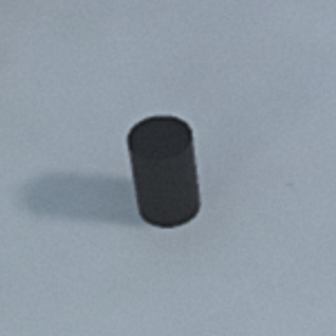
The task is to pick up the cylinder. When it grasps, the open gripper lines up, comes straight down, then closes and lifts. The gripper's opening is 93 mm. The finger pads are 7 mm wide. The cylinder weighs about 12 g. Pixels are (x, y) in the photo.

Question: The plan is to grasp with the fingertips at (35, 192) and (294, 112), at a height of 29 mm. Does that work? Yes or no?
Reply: Yes
